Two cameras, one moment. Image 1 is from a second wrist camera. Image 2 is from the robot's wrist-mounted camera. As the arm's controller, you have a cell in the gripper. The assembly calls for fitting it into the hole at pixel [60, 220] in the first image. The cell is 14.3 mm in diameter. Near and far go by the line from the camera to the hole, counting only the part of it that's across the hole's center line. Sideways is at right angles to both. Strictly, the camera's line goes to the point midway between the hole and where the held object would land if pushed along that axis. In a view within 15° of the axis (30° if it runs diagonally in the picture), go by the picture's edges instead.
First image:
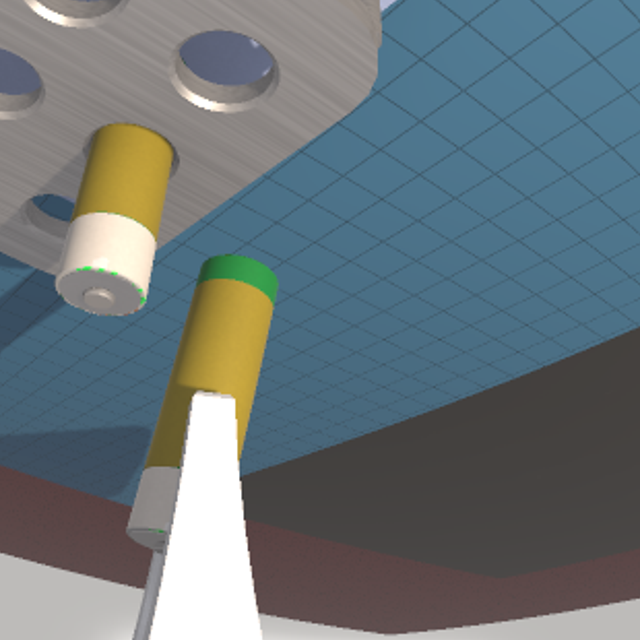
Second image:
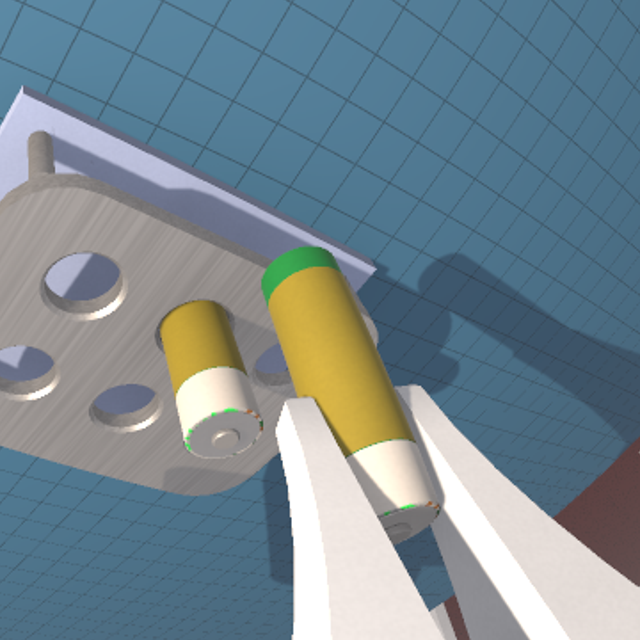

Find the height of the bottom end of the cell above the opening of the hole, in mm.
12

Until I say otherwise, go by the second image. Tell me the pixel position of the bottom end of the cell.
(298, 274)

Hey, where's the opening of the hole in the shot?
(287, 365)

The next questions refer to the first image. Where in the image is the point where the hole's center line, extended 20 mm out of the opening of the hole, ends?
(37, 308)

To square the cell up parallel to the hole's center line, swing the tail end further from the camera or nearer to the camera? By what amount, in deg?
0 deg

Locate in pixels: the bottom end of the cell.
(239, 276)

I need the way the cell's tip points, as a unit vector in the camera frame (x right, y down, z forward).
[0.24, -0.81, 0.54]

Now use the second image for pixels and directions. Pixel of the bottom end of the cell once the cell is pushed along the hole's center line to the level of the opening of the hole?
(279, 237)

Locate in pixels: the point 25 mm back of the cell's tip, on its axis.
(342, 387)

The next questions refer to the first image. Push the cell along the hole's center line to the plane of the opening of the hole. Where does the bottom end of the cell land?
(245, 224)

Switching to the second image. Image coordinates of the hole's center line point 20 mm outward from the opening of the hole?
(314, 433)

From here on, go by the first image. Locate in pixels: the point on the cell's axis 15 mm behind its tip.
(221, 348)

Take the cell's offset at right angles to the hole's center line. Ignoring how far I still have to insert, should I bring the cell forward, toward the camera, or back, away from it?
I should bring it back.

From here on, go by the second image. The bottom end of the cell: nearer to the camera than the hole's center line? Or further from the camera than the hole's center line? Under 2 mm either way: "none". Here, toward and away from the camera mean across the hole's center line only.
Nearer

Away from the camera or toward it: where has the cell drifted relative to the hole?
Toward it

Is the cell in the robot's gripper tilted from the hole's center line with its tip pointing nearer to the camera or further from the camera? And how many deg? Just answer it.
5 deg nearer

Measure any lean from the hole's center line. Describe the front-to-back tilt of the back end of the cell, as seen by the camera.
Leaning away from the camera
